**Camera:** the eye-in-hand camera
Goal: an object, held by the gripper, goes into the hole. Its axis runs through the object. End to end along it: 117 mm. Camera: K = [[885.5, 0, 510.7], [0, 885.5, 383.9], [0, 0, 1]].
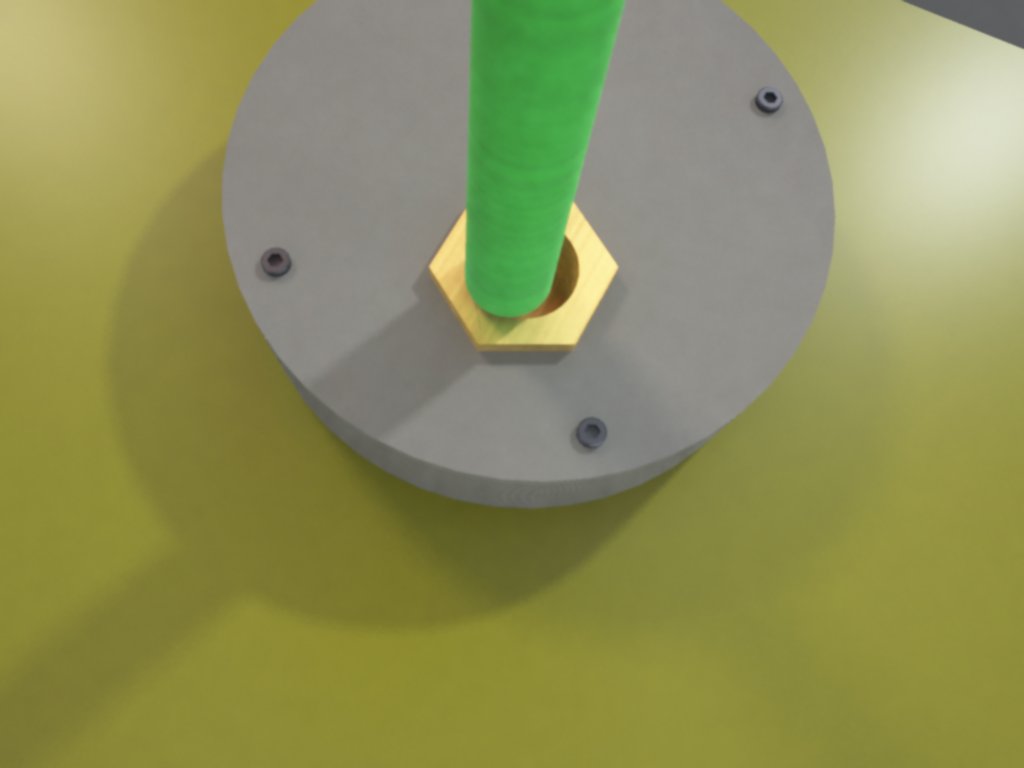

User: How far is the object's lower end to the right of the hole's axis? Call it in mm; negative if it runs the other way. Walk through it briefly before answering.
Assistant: Leading end at [508, 275], hole at [524, 266]
Gap along the axis ≈ 1.4 mm
Pushed straight in, it lands at [508, 279]
Its miss has a component of 14.0 px to the left
Scale that way ≈ 5.53 px/mm
Offset = 14.0 / 5.53 = 2.5 mm
Answer: -2.5

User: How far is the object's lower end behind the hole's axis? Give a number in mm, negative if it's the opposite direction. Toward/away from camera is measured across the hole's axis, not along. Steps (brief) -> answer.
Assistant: Leading end at [508, 275], hole at [524, 266]
Gap along the axis ≈ 1.4 mm
Pushed straight in, it lands at [508, 279]
Its miss has a component of 14.8 px toward the viewer
Scale that way ≈ 5.07 px/mm
Offset = 14.8 / 5.07 = 2.9 mm
Answer: -2.9

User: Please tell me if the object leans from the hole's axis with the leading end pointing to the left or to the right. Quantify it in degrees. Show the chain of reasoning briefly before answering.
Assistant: Leading end at [508, 275]
50 mm back along its center line: [531, 111]
If it were straight, that would be at [532, 111]
The difference has a component of 0.8 px to the left
At about 8.01 px/mm, that's 0.8 / 8.01 = 0.1 mm
Its top leans asin(0.1 / 50) = 0° that way
Answer: 0°

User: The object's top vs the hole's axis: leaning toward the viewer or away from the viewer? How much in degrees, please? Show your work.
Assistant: If it were straight, the object would be seen about 24° from end-on
It's seen about 24° from end-on
Its top leans 24 - 24 = 0°
Answer: 0°

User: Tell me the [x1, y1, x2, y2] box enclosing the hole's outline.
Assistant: [469, 217, 579, 318]

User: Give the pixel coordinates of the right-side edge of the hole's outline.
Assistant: [579, 275]
